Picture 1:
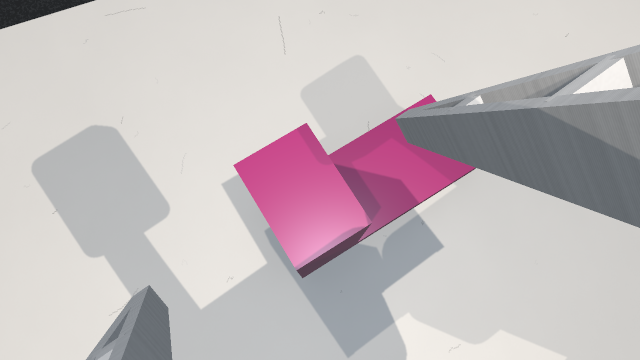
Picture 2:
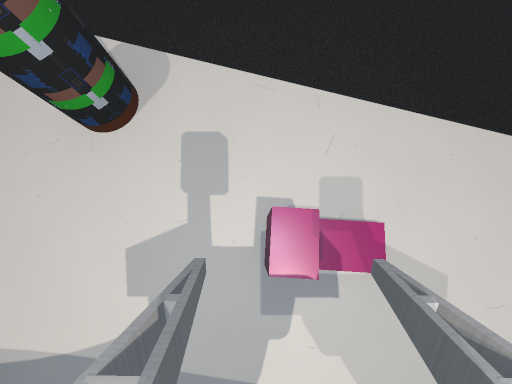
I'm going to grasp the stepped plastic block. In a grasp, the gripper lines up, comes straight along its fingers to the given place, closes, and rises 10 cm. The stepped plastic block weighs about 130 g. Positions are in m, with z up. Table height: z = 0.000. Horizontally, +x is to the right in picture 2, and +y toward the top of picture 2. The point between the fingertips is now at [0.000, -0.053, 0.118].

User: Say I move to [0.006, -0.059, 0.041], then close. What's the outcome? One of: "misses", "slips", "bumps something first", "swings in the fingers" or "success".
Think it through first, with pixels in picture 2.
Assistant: Open fingertips: [232, 262] and [332, 262]
Their height above the table: 0.041 m
Way in: clear.
The fingers overlap it by 0.021 m from their tips.
Width at the pads: 0.032 m
Once gripped, the pads press on it head-on.
Weight: about 130 g
Center of mass: [304, 242]
The pads can hold that.
Answer: success
